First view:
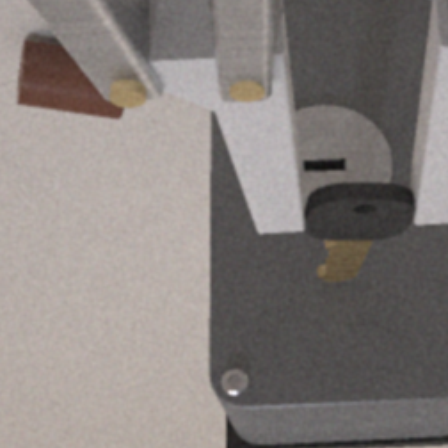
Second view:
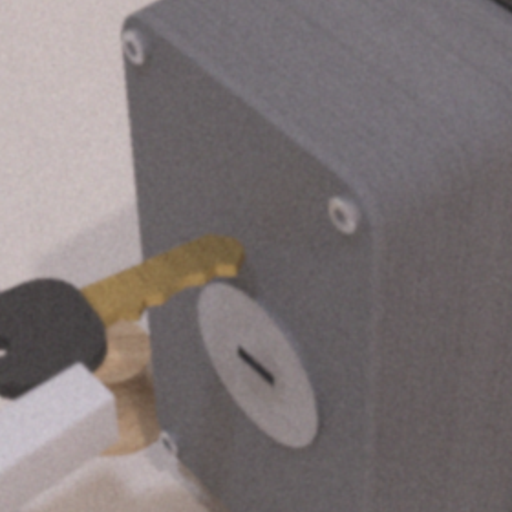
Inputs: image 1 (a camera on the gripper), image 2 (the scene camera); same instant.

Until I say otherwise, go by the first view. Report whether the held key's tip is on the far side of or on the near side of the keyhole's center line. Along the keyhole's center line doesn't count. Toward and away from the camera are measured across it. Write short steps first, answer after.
The first view: tip at [333, 276], keyhole at [324, 165]
The second view: tip at [241, 248], keyhole at [256, 366]
Let g be the gap along the axis, d the offset away from the first view's camera, and s the offset to the right in the first view
s ≈ 0.4 mm
In the first view it looks -23.5 mm out along the axis: 0.43 g + 0.9 d = -23.5
In the second view it looks -7.4 mm out along the axis: 0.91 g + 0.33 d + 0.24 s = -7.4
Solving: g = 1.5 mm, d = -26.8 mm
=> Near side
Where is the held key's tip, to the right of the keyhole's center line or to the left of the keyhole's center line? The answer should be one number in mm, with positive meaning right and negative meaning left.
0.4
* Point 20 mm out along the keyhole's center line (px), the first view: [321, 122]
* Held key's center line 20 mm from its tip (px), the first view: [347, 242]
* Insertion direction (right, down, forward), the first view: [-0.01, 0.35, 0.94]
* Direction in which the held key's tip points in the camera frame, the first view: [-0.17, 0.35, 0.92]
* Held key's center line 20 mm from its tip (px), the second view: [122, 299]
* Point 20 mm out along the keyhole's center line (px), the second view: [156, 428]
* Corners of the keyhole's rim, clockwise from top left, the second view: [237, 343], [274, 376], [274, 388], [238, 355]
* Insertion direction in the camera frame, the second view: [0.79, -0.49, 0.37]
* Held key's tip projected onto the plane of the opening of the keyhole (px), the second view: [248, 244]
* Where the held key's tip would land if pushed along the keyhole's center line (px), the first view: [333, 279]
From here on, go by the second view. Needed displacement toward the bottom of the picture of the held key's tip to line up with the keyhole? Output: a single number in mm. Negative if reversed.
16.7
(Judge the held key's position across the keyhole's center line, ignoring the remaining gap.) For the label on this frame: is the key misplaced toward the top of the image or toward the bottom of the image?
Top
